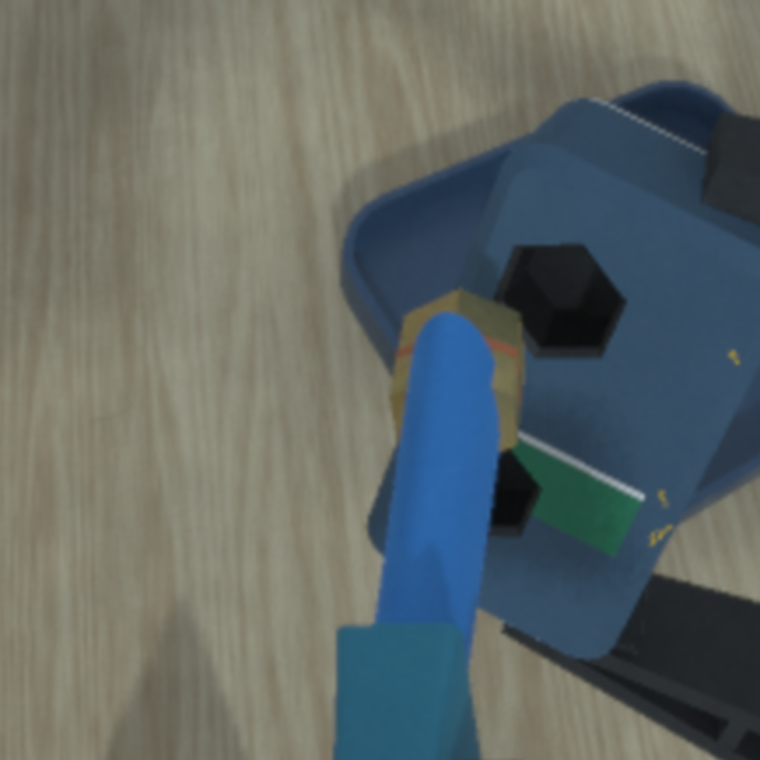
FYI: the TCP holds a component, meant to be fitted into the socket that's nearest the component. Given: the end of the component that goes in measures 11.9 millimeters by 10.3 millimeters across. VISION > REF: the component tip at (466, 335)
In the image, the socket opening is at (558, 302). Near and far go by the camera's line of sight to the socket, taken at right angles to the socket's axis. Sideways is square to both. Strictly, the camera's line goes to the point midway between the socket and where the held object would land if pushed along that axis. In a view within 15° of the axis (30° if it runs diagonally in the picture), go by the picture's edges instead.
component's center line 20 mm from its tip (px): (442, 505)
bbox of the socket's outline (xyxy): [501, 251, 616, 352]
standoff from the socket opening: 9 mm
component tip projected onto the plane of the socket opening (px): (501, 294)
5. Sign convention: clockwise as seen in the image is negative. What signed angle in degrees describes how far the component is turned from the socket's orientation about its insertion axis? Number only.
21
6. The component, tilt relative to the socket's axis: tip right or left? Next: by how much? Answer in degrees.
21 degrees left
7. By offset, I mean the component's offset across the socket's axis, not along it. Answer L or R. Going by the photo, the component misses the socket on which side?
L
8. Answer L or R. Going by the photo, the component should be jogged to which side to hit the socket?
R
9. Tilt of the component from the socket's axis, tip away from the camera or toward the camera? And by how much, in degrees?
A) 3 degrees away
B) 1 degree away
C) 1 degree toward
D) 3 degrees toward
D
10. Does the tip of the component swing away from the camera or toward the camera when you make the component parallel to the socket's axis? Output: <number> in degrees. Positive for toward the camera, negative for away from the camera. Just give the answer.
-3
